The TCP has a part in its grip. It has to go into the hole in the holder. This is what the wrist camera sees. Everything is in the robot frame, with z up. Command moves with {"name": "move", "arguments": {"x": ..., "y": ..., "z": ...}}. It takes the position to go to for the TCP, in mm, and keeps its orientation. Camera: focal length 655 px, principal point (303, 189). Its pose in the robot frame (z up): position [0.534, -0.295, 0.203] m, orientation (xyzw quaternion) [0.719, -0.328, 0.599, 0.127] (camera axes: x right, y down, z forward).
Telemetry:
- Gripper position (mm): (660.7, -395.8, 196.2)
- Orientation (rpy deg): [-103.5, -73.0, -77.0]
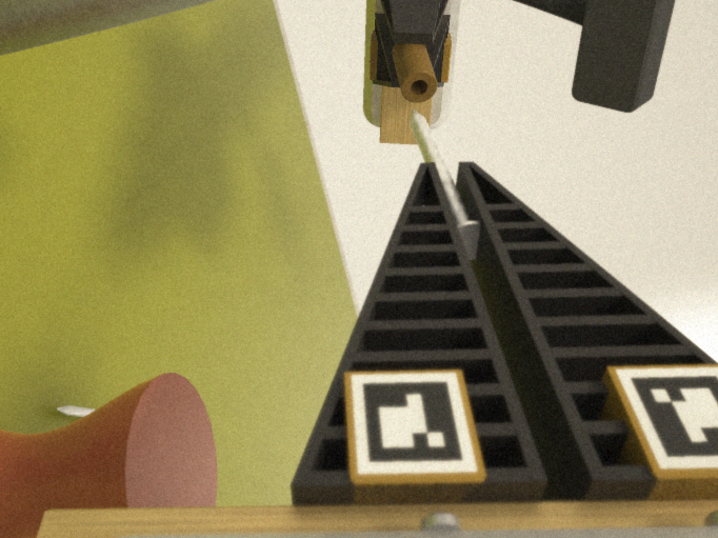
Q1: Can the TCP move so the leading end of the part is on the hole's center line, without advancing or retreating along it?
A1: {"name": "move", "arguments": {"x": 660.9, "y": -395.5, "z": 199.7}}
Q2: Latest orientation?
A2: [-103.5, -73.0, -77.0]
